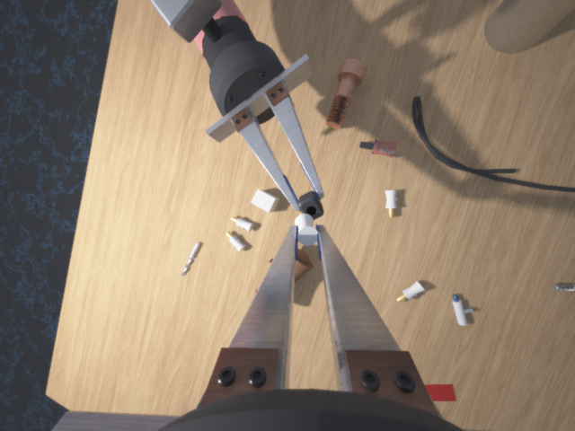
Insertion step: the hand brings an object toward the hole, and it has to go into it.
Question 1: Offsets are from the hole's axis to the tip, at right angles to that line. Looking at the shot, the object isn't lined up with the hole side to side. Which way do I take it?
Right
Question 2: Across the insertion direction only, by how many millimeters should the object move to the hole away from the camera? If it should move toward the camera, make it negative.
-3.7 mm
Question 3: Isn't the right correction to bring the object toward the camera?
Yes
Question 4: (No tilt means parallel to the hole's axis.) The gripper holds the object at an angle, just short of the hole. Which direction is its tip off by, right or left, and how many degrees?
Left, 6 degrees
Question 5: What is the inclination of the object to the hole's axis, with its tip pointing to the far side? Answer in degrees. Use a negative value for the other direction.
0
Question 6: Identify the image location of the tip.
x=302, y=216
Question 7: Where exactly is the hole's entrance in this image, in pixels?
x=311, y=210
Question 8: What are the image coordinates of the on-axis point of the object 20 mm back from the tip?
x=305, y=227
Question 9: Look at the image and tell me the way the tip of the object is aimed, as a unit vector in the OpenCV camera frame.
[-0.04, -0.38, 0.92]
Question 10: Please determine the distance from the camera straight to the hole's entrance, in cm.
16.6 cm
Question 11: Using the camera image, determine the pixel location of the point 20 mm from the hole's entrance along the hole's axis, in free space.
x=312, y=221
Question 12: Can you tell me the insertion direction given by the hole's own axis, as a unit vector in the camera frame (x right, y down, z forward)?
[0.07, -0.39, 0.92]
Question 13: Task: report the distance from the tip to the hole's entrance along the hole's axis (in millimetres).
0.8
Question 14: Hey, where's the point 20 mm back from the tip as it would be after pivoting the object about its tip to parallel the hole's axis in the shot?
x=302, y=227
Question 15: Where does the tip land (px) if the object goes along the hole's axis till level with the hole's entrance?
x=302, y=215
